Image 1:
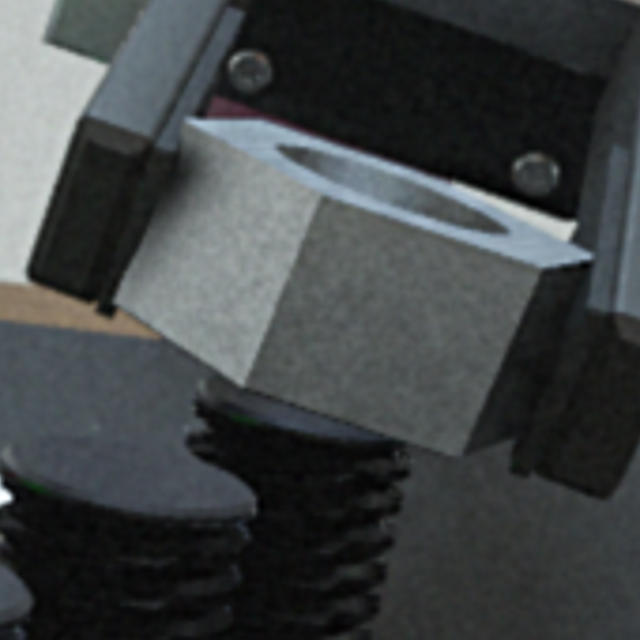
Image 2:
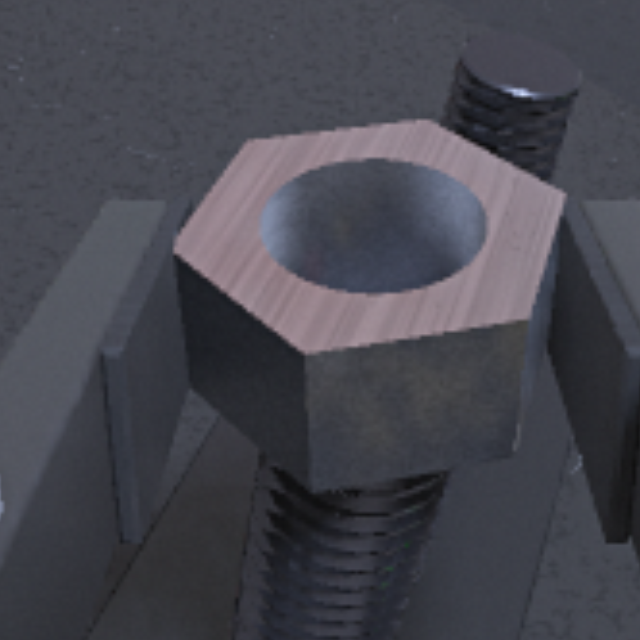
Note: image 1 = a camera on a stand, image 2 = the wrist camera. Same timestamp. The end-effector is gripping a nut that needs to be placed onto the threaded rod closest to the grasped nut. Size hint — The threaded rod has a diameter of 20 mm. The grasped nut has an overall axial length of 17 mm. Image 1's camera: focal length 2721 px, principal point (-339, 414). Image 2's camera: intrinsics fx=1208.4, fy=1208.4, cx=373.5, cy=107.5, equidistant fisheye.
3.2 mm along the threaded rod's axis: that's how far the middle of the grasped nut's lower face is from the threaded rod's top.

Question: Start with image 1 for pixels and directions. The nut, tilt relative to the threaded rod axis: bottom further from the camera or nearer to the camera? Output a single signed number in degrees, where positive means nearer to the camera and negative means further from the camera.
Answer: 0
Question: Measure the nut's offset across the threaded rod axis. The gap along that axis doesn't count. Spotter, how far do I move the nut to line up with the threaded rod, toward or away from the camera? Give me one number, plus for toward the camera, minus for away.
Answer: -2.5 mm
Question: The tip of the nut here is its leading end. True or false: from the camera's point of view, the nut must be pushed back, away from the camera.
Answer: True
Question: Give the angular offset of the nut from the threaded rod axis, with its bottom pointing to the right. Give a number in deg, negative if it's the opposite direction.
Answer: -10
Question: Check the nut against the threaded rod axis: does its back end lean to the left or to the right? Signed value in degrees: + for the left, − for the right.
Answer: -10
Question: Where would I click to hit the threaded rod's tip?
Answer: (308, 402)
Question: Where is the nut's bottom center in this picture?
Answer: (315, 372)
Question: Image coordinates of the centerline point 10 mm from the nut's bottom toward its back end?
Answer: (359, 265)
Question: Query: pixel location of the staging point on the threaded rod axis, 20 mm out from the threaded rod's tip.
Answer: (356, 177)
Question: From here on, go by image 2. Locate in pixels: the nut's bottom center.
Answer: (373, 360)
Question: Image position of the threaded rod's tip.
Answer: (368, 400)
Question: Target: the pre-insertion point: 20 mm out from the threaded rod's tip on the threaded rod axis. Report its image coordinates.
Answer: (407, 242)
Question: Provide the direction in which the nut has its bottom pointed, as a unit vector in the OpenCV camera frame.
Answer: [0.00, 0.86, 0.51]
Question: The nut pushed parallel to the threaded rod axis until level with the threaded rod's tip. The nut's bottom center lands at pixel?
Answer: (368, 382)
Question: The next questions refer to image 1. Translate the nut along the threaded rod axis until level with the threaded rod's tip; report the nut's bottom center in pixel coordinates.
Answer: (307, 408)
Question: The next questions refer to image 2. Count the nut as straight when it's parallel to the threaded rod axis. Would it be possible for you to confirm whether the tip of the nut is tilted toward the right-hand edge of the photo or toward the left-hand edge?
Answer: It is tilted toward the right-hand edge.
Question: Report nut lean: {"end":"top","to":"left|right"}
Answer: {"end":"top","to":"left"}
